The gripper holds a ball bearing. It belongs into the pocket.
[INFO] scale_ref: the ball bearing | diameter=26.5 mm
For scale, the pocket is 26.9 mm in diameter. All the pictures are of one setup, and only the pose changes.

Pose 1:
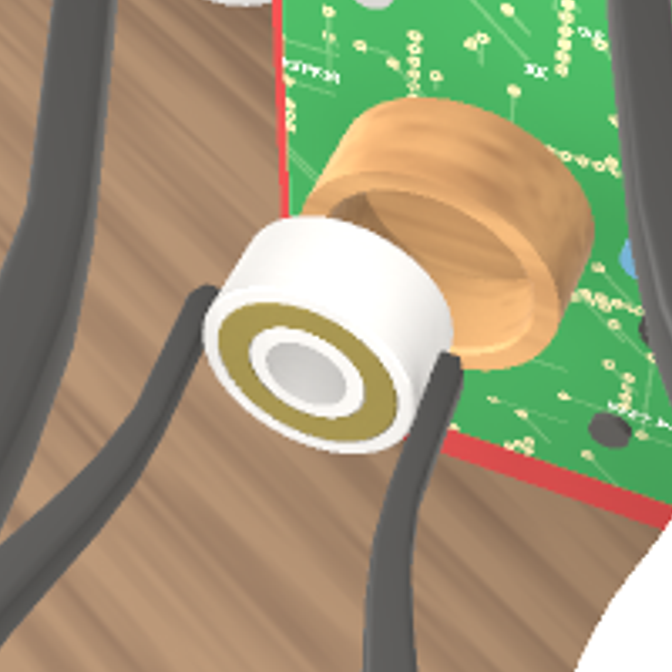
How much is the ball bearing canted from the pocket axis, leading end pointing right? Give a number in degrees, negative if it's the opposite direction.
1
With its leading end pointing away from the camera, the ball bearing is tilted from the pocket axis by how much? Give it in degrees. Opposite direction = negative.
2
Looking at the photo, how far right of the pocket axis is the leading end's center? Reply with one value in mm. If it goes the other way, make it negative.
-6.8
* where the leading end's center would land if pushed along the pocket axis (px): (377, 245)
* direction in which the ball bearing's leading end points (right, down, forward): [0.39, -0.60, 0.70]

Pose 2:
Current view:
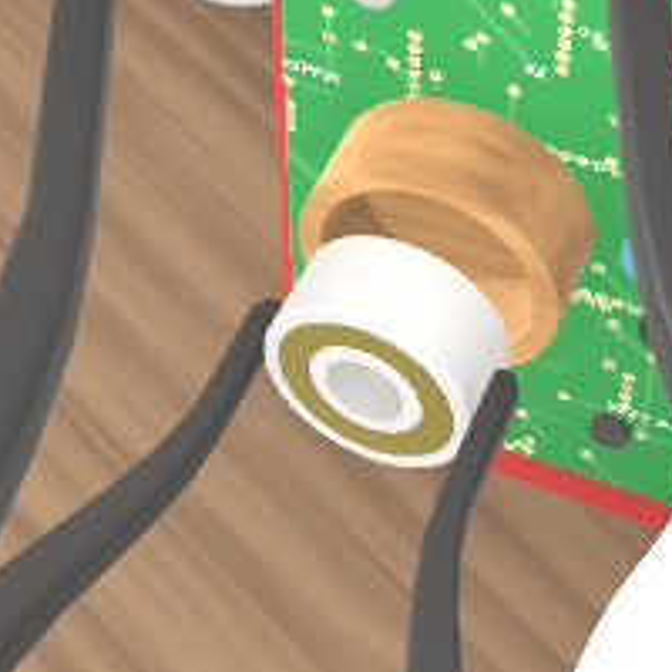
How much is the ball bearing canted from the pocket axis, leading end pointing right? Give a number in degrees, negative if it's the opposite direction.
2
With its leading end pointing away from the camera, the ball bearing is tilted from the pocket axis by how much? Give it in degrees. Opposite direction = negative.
-1
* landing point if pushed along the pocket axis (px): (423, 284)
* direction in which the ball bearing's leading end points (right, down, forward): [0.43, -0.62, 0.66]

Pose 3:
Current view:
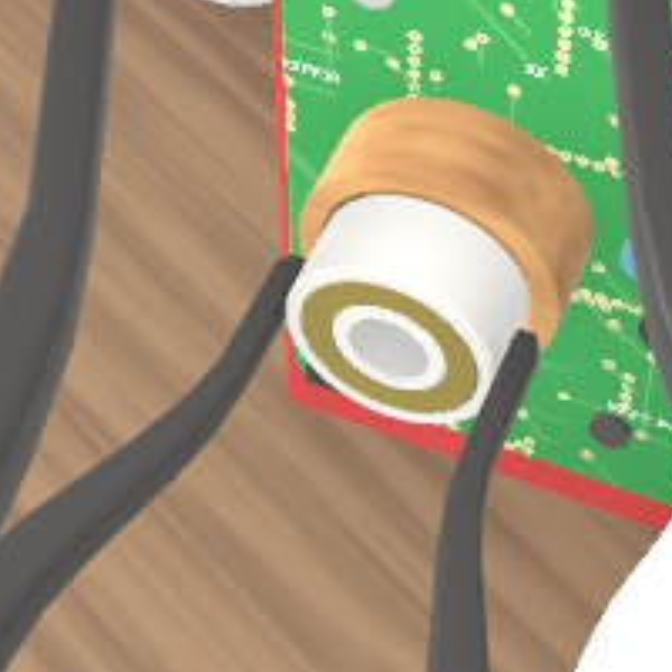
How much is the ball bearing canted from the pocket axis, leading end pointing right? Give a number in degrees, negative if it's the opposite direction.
0
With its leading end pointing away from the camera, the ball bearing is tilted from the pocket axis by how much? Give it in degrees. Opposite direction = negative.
0
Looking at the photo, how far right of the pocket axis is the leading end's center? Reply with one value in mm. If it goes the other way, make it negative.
0.0
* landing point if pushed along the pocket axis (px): (426, 274)
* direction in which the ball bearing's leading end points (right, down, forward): [0.39, -0.63, 0.67]

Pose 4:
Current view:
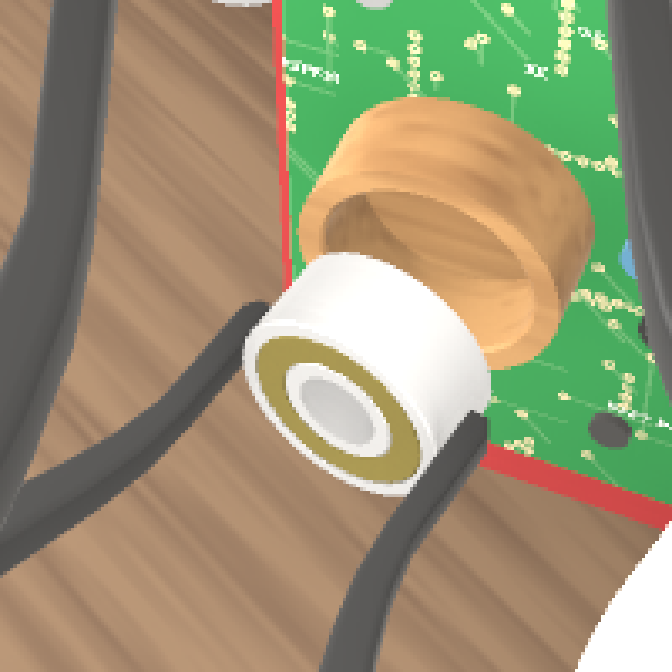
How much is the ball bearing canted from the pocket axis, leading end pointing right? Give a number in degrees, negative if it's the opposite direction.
10
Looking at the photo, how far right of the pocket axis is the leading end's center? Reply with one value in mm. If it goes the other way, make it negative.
0.1
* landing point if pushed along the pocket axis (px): (426, 274)
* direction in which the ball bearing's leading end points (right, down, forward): [0.54, -0.57, 0.62]

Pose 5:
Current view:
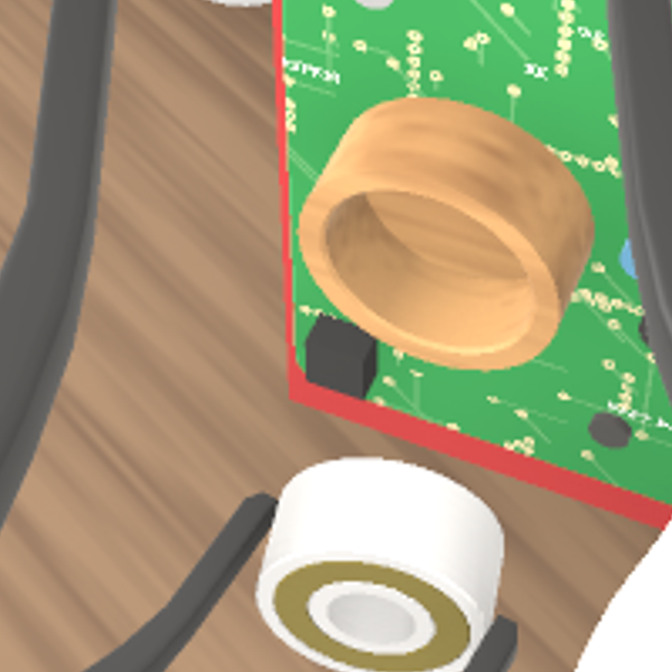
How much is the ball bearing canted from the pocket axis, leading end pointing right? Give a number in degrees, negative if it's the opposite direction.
-11
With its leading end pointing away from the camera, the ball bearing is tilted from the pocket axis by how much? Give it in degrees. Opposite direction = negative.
4
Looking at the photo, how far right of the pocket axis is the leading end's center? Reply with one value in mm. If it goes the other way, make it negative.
9.4
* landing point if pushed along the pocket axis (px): (470, 360)
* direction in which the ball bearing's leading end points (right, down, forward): [0.19, -0.66, 0.73]

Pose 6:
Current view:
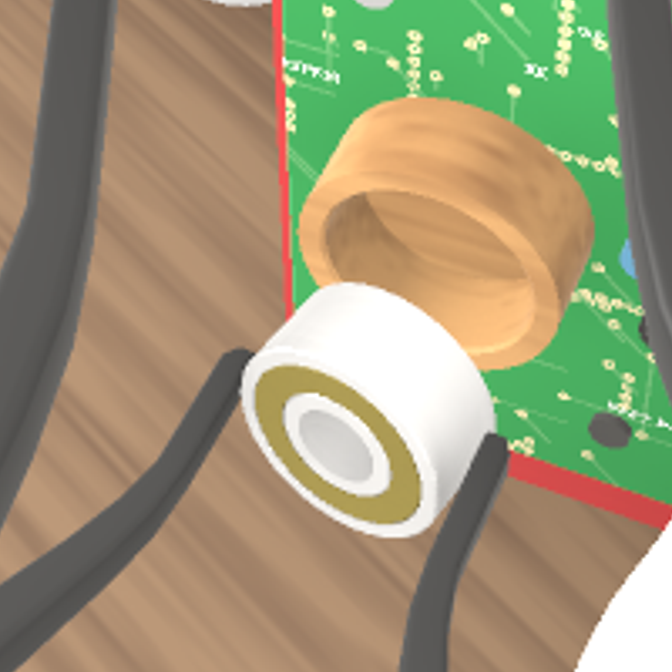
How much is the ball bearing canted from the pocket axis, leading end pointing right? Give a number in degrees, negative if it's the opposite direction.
12
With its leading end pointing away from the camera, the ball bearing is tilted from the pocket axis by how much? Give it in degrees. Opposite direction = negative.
1
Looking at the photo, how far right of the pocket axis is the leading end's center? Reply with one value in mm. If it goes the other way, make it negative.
2.2
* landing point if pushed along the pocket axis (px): (450, 268)
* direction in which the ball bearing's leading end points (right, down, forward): [0.56, -0.51, 0.65]
